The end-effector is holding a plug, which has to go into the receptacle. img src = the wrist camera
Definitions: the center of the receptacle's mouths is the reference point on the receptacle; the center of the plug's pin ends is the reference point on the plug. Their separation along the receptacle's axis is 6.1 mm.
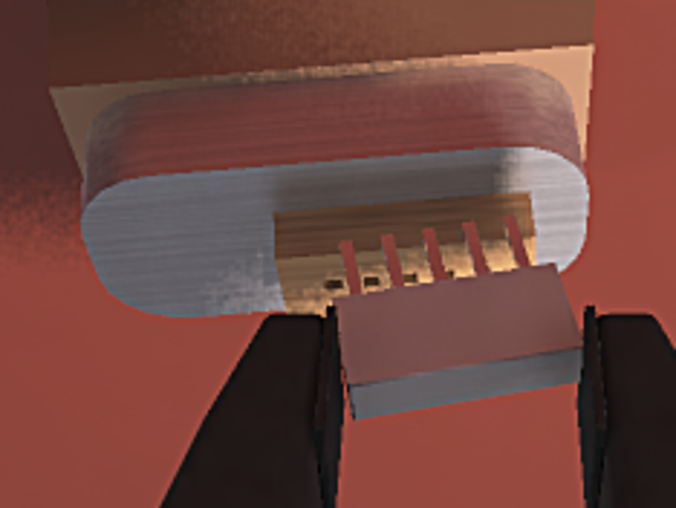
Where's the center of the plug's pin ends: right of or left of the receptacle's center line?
right
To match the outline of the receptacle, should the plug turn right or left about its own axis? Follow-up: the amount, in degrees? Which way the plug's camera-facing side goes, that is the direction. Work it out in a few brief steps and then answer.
Across its leading end, its midline runs from [339, 246] to [514, 219]
Matched to the receptacle, that would run from [339, 247] to [514, 218]
So it's rolled about 1° right
Final answer: left, 1 degree
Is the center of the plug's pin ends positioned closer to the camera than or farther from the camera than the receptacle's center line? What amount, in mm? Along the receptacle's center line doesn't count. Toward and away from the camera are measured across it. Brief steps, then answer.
Leading end at [427, 232], receptacle at [408, 279]
Gap along the axis ≈ 6.1 mm
Pushed straight in, it lands at [424, 194]
Its miss has a component of 84.0 px closer to the camera
Scale that way ≈ 4.72 px/mm
Offset = 84.0 / 4.72 = 17.8 mm
Final answer: closer, 17.8 mm
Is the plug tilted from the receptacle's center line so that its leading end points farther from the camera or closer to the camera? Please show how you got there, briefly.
If it were straight, the plug would be seen about 52° from end-on
It's seen about 43° from end-on
Its tail end leans 52 - 43 = 9° closer to the camera, so its leading end points farther from the camera
Final answer: farther
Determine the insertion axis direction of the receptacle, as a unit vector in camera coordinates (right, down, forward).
[-0.09, -0.84, 0.54]
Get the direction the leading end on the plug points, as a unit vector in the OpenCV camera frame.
[-0.19, -0.73, 0.66]
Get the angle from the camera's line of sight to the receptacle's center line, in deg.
54 degrees
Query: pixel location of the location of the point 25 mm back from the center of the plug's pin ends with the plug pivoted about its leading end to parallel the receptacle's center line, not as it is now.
[444, 406]
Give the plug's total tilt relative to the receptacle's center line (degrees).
11 degrees
